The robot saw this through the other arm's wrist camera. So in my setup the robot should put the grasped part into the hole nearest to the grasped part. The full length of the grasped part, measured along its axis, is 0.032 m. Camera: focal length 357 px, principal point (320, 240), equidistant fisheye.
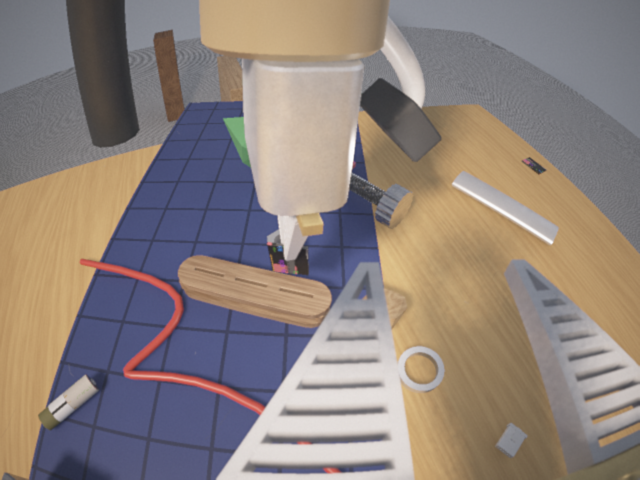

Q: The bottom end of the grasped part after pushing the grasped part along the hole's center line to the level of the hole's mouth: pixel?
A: (291, 290)

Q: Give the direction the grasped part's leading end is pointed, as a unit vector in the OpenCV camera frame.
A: [-0.01, 0.56, 0.83]

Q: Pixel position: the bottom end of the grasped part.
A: (290, 272)

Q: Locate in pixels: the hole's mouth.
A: (296, 292)

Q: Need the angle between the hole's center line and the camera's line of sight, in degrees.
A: 34°

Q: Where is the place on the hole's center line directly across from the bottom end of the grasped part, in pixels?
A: (296, 273)

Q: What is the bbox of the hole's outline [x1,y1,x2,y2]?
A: [279, 287, 313, 297]

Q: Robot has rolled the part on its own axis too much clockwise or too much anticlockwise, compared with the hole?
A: anticlockwise

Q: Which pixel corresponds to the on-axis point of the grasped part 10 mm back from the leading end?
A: (289, 264)

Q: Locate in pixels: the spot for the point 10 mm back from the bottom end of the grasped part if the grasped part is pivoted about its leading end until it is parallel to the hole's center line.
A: (290, 262)

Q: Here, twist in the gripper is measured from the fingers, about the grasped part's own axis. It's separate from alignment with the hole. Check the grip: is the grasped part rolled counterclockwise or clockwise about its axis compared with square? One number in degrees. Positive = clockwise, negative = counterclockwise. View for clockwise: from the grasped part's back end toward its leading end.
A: 23

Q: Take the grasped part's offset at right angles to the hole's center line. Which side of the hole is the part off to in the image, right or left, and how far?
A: Left, 3.5 mm

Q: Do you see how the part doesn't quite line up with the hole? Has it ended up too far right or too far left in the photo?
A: It's ended up too far left.

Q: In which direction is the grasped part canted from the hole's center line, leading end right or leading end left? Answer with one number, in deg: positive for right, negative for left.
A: 3
